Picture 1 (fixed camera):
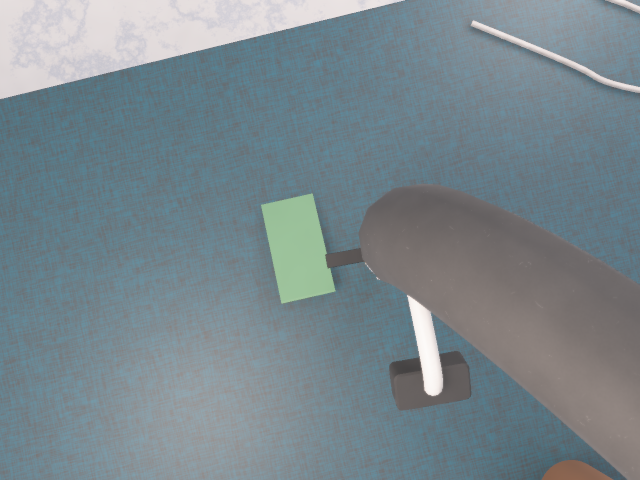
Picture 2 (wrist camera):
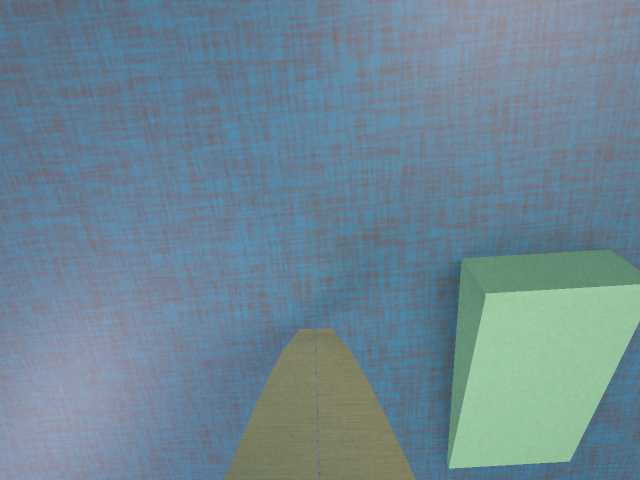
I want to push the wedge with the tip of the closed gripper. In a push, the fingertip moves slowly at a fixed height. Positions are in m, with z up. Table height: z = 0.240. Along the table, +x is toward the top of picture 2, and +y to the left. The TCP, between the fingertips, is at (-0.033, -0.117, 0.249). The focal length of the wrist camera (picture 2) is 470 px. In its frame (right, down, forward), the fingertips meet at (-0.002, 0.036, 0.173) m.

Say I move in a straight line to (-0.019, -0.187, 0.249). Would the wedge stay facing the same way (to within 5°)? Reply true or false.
false
